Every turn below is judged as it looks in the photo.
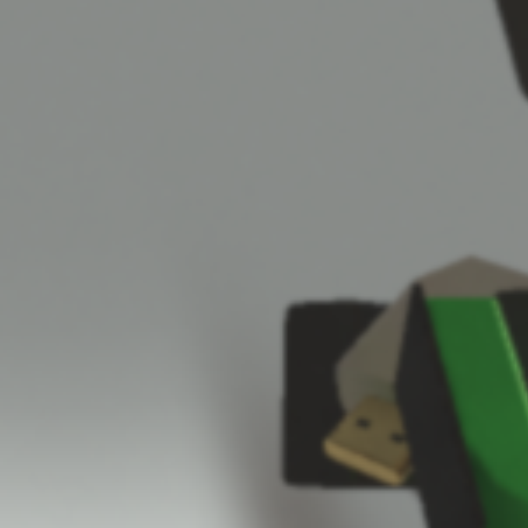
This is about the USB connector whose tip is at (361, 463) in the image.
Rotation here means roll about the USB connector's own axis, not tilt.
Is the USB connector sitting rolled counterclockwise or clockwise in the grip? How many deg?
25.3° clockwise
